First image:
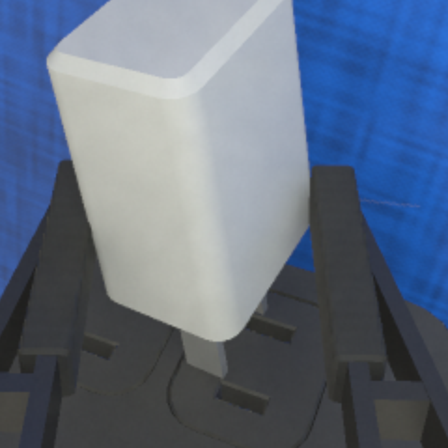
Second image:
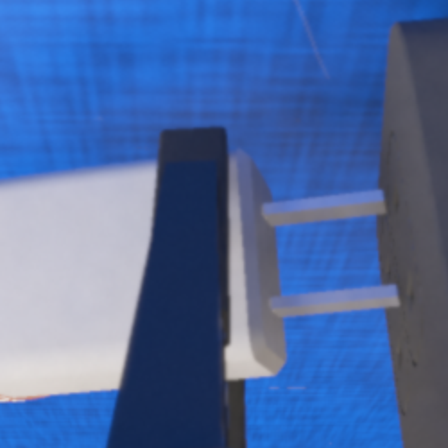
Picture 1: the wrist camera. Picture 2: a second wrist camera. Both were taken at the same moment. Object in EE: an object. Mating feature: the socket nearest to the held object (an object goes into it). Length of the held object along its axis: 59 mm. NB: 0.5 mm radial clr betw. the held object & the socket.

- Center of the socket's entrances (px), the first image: (256, 361)
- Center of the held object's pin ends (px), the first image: (228, 336)
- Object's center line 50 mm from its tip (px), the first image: (181, 70)
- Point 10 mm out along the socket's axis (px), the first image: (256, 317)
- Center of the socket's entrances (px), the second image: (402, 246)
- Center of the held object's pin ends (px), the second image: (393, 247)
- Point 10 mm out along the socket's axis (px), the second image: (324, 251)
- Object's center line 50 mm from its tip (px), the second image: (44, 284)
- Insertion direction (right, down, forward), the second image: [0.99, -0.08, -0.08]
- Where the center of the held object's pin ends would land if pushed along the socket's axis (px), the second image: (398, 246)
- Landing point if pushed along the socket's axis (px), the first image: (228, 338)

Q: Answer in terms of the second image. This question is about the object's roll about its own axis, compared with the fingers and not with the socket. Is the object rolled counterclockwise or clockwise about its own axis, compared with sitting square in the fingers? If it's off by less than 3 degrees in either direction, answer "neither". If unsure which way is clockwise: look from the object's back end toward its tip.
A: Clockwise

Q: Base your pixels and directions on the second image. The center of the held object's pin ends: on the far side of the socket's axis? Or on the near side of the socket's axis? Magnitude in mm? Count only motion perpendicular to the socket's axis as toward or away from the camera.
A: Far side, 6 mm

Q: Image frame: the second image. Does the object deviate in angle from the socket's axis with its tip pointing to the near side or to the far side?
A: Near side

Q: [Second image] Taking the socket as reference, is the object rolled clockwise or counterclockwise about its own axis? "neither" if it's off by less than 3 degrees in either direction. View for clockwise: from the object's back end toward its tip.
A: Clockwise

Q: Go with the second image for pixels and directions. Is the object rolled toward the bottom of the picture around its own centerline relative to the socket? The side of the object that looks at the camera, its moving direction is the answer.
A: Yes

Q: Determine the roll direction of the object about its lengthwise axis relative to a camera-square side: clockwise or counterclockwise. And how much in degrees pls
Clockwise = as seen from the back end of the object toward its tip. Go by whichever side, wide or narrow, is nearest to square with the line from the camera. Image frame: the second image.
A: Counterclockwise, 14 degrees

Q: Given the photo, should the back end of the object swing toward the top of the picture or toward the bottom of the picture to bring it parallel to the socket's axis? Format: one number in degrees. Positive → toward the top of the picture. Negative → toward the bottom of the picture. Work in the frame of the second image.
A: 3

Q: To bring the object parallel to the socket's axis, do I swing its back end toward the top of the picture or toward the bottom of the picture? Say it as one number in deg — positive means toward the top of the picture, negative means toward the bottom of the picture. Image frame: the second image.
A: 3

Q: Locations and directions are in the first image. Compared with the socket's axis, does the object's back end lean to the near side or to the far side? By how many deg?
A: Far side, 3 degrees

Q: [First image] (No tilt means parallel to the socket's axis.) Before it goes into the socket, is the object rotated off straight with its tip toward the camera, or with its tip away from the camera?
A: It's rotated with its tip toward the camera.

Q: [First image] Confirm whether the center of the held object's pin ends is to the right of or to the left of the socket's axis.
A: Left

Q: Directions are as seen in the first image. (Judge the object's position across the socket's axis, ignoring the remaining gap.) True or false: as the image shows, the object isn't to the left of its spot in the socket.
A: False
